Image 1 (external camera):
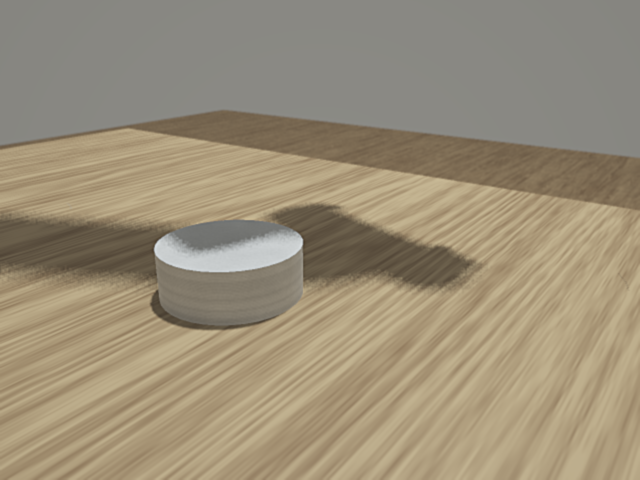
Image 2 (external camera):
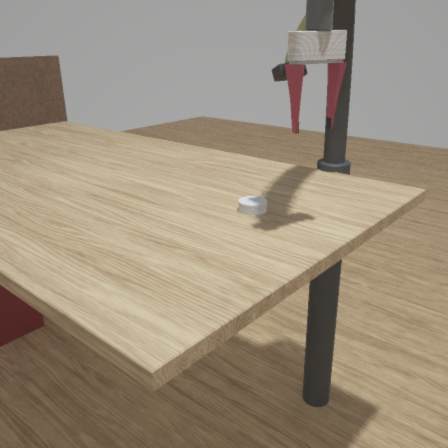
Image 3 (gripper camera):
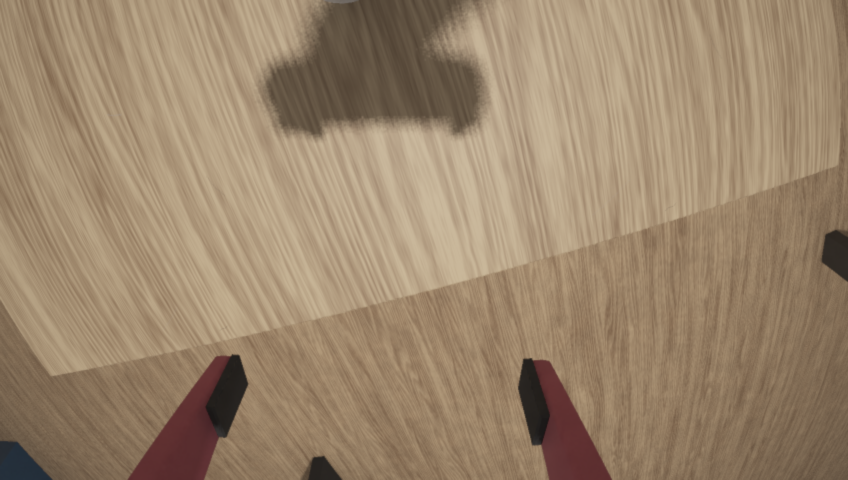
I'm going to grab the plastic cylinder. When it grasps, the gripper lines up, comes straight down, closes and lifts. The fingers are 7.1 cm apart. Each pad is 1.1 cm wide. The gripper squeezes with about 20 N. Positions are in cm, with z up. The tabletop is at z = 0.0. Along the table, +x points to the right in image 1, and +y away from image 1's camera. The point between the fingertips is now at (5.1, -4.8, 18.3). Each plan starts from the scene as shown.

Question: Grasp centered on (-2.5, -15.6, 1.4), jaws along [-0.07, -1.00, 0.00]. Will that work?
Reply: Yes.

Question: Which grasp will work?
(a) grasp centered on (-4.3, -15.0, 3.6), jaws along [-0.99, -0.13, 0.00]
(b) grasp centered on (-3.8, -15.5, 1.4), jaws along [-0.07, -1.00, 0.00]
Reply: (b)

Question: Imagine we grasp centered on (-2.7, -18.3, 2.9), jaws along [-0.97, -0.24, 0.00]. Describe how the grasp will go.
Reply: The fingers miss it, and close on air.

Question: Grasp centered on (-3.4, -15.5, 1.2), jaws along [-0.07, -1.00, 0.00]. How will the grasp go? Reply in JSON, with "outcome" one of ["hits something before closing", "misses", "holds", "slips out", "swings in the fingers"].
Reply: {"outcome": "holds"}

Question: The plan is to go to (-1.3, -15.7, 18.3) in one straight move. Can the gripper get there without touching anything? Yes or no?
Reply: Yes

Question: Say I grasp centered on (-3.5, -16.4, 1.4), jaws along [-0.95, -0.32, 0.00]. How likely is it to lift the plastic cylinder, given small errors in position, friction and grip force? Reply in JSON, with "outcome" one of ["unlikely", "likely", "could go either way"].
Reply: {"outcome": "likely"}

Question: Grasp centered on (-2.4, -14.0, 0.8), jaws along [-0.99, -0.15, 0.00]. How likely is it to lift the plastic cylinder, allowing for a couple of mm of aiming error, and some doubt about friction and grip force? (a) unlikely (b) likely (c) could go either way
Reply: a

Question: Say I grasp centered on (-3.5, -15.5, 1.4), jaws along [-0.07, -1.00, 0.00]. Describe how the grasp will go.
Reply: It's held firmly, and lifts cleanly.

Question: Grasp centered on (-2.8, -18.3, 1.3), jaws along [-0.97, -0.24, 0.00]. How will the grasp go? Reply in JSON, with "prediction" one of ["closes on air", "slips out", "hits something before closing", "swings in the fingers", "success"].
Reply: {"prediction": "slips out"}

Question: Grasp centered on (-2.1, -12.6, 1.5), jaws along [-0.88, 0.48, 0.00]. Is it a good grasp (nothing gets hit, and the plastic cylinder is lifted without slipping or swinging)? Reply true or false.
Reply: false

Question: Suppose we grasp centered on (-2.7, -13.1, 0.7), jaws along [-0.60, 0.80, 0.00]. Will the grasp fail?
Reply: Yes.

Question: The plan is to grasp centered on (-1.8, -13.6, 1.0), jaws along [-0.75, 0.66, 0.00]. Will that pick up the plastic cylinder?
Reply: No.

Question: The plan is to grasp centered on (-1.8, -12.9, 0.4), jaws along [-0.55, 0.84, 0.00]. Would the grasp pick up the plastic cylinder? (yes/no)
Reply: no
